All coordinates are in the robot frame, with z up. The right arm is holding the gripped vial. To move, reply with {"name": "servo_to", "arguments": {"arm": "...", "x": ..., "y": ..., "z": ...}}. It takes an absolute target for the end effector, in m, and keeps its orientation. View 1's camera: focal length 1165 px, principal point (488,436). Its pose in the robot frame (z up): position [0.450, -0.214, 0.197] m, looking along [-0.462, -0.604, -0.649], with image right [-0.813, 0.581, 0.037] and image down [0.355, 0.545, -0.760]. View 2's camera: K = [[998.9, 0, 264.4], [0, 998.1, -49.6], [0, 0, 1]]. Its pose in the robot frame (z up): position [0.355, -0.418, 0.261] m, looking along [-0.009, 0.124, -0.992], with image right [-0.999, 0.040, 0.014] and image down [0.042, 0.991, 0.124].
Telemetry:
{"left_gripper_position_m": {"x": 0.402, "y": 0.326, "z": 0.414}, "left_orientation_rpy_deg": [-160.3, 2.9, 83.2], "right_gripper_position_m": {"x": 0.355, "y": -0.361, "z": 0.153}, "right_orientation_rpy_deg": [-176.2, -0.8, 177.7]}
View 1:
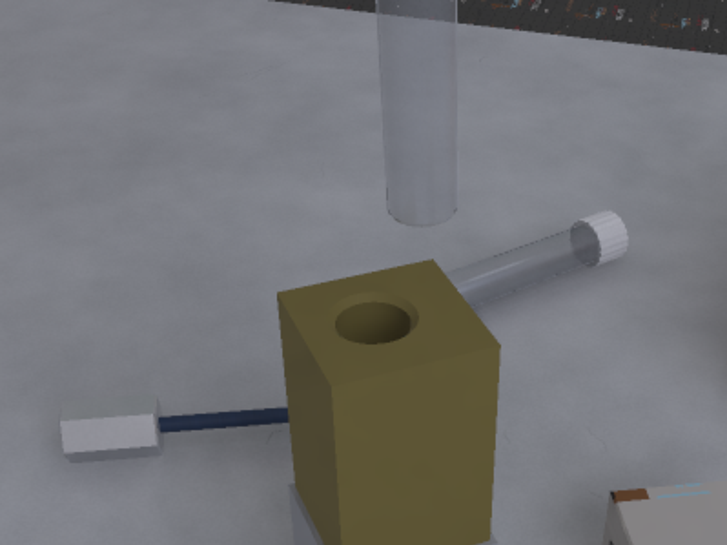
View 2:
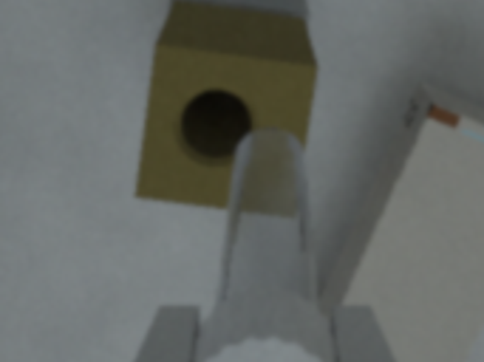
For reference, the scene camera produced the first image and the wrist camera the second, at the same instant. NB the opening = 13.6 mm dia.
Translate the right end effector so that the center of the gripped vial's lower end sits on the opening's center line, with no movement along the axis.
{"name": "servo_to", "arguments": {"arm": "right", "x": 0.365, "y": -0.362, "z": 0.153}}
